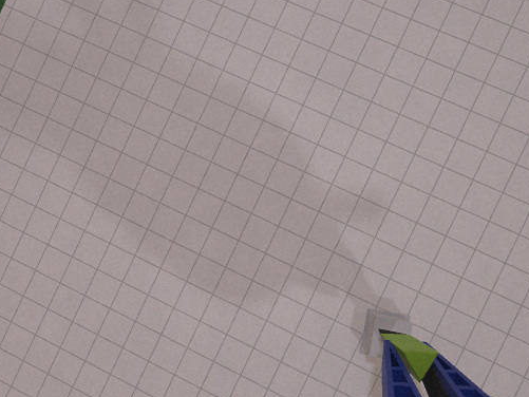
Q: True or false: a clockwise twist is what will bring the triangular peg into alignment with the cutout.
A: True
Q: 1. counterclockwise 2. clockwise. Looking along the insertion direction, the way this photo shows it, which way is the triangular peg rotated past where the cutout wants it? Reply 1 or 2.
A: 1
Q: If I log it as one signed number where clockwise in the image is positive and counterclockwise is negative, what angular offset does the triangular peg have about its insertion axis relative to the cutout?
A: -8.6°
